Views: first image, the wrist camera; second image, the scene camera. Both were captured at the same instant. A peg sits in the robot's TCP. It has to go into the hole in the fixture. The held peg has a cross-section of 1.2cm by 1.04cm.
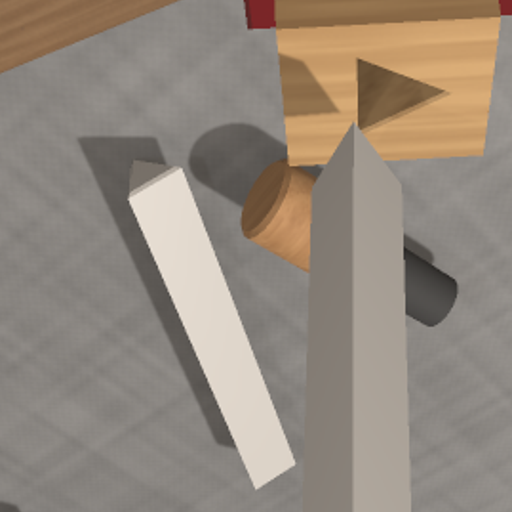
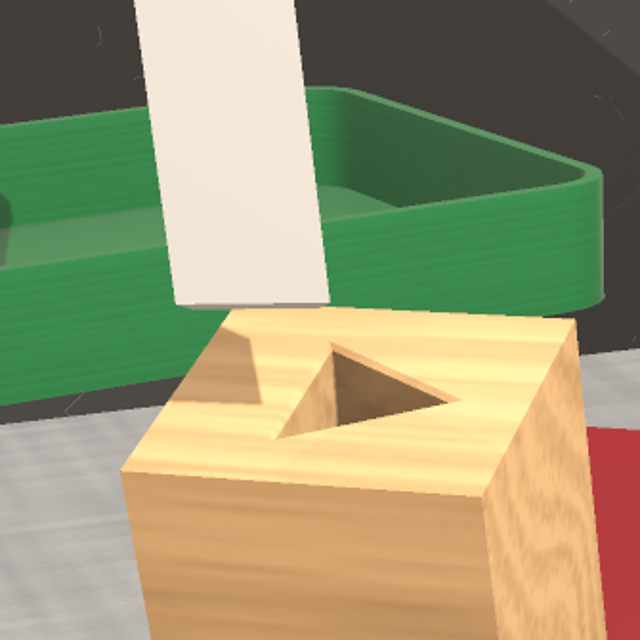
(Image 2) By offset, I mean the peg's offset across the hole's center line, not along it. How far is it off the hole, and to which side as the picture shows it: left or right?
5 mm to the left
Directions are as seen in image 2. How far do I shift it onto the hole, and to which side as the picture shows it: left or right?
5 mm to the right
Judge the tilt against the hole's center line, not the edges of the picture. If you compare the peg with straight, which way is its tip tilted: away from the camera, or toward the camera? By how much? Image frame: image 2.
Toward the camera, 12 degrees
